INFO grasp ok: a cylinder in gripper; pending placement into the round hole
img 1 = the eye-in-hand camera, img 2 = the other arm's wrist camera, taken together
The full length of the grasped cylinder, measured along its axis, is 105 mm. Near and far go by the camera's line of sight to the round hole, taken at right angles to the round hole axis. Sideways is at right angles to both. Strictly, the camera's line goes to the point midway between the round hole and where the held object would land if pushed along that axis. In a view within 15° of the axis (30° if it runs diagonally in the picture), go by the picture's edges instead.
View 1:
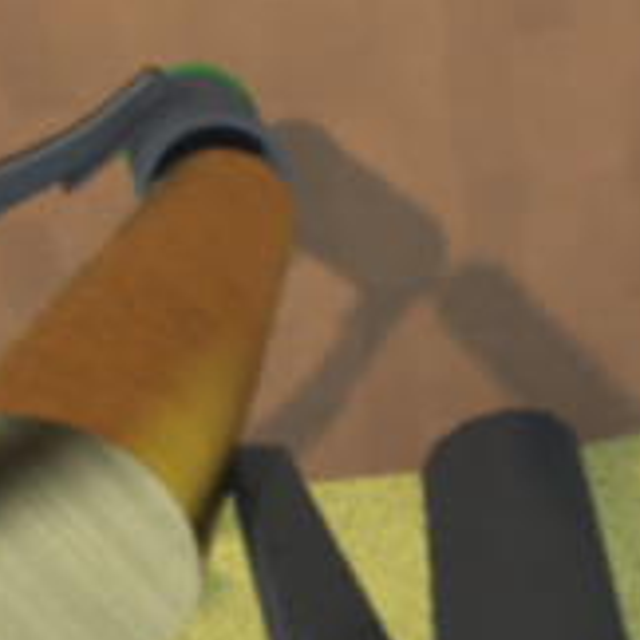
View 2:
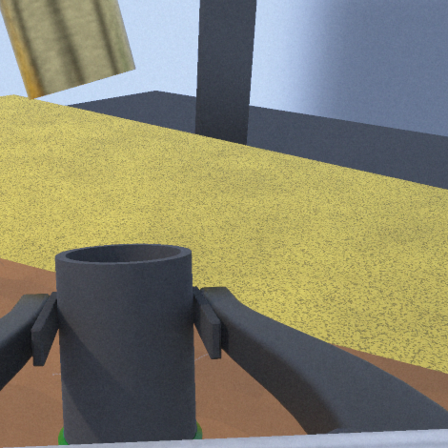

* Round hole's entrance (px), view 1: (215, 188)
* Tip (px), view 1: (220, 224)
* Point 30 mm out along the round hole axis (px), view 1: (237, 237)
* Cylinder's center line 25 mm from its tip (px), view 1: (197, 268)
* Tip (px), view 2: (82, 84)
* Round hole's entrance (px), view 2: (123, 252)
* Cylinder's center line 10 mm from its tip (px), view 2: (70, 42)
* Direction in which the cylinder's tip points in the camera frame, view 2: [0.27, 0.93, 0.26]
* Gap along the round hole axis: 0.0406 m
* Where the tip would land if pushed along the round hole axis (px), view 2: (90, 253)
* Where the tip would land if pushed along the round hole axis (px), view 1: (193, 159)
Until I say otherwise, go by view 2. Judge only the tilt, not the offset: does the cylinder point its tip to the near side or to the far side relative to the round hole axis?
Far side
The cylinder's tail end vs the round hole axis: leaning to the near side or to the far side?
Near side
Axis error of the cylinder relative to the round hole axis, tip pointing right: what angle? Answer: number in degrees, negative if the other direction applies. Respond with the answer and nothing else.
+14
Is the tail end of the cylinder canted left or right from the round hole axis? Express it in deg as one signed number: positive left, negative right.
+14
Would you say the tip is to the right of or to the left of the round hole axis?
Left
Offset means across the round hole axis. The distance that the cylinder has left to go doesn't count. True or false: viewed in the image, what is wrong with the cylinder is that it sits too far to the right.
False
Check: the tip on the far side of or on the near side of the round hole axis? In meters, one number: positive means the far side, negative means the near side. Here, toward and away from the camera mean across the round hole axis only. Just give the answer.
+0.0010
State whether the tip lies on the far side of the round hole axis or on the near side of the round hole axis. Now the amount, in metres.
Far side, 0.0010 m
